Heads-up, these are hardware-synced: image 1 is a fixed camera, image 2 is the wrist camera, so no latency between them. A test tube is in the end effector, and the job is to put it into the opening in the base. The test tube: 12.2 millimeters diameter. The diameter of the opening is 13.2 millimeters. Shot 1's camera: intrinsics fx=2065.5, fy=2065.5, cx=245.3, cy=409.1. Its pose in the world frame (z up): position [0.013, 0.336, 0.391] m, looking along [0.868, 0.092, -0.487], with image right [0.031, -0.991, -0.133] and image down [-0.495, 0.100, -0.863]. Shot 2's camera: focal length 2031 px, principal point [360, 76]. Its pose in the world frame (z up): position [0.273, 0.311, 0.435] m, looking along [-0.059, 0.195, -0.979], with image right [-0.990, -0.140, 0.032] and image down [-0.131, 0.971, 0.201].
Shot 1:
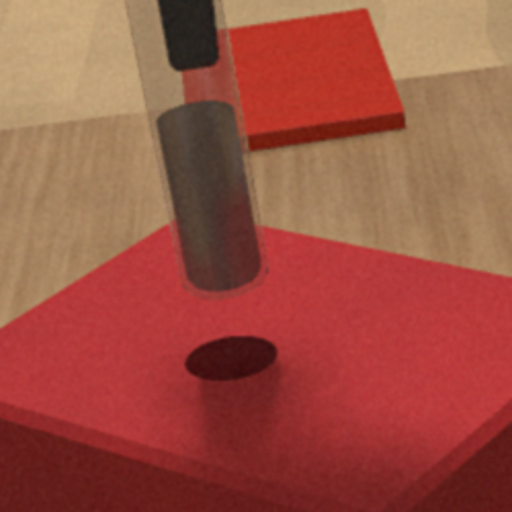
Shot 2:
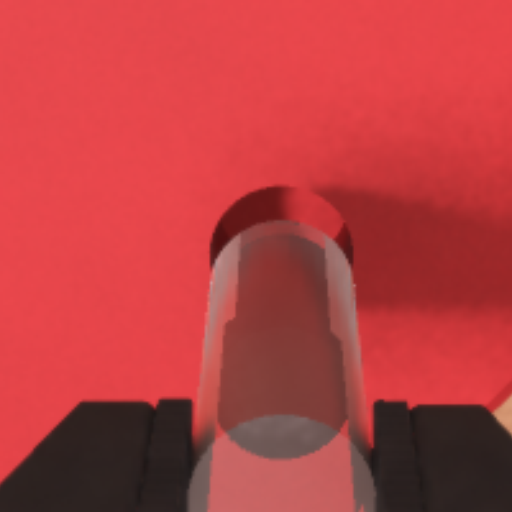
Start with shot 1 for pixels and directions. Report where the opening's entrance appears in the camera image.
[231, 357]
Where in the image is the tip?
[226, 280]
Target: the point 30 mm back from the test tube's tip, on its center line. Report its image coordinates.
[187, 75]
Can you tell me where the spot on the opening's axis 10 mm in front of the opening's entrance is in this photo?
[221, 293]
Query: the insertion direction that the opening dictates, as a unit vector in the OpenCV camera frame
[0.13, 0.86, 0.49]
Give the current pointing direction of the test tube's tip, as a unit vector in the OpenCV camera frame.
[0.16, 0.85, 0.49]
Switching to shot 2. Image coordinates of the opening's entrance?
[281, 255]
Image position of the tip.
[281, 285]
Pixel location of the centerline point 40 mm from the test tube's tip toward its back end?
[281, 485]
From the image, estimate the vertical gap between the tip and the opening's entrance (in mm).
11.9 mm
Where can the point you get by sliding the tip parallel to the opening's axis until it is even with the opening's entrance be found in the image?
[282, 245]
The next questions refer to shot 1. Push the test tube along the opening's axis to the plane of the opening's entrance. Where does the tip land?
[237, 357]
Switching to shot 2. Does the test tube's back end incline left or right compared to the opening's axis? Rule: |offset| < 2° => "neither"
neither
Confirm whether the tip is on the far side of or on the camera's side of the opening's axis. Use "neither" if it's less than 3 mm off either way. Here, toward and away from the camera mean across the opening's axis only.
neither
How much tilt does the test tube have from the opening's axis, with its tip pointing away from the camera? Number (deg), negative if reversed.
-2
